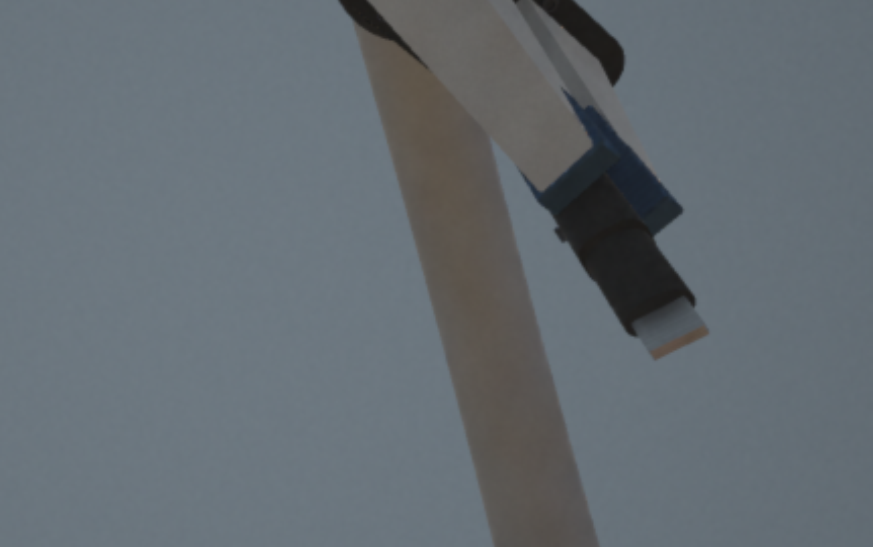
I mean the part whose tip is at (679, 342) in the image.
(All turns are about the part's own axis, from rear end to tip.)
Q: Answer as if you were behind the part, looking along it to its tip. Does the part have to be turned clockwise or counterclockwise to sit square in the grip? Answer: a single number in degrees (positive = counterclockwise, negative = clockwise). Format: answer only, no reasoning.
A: -15
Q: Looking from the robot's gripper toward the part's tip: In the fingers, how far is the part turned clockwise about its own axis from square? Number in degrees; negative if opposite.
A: -15
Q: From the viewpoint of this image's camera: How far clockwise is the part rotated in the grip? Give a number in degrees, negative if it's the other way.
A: +15
